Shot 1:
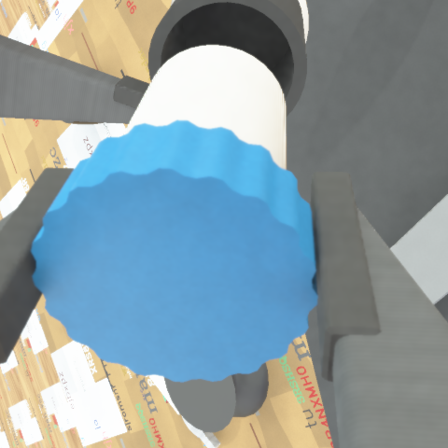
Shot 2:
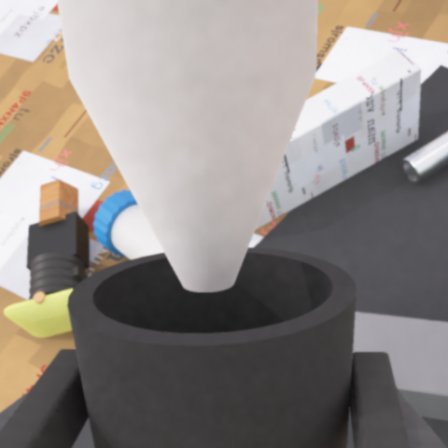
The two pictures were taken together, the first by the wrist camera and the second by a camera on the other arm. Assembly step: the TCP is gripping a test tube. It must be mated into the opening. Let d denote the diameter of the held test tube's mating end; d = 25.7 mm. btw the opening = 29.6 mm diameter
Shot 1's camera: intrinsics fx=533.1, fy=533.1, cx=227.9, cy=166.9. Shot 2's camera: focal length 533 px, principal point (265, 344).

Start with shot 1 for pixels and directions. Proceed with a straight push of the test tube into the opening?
Yes. It's lined up and straight, so guide it straight in.
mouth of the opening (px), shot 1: (226, 69)
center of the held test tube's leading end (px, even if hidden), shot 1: (226, 66)
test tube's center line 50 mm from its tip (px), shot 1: (195, 196)
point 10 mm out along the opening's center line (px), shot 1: (222, 87)
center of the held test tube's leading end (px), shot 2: (208, 283)
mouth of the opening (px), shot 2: (214, 284)
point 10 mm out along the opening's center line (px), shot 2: (209, 204)
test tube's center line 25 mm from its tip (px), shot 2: (194, 57)
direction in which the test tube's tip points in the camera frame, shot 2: [0.01, 0.90, 0.43]
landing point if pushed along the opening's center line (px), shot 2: (208, 284)
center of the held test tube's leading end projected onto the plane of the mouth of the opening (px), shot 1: (227, 66)
